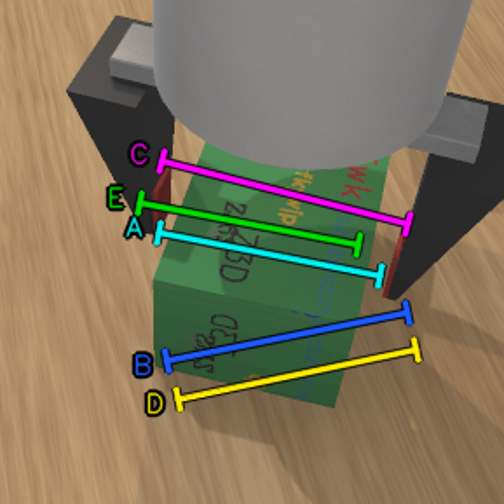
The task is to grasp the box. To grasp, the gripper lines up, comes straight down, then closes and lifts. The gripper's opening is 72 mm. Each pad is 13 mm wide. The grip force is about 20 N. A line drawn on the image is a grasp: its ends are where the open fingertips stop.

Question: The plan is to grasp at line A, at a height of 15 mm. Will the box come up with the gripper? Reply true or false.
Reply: true
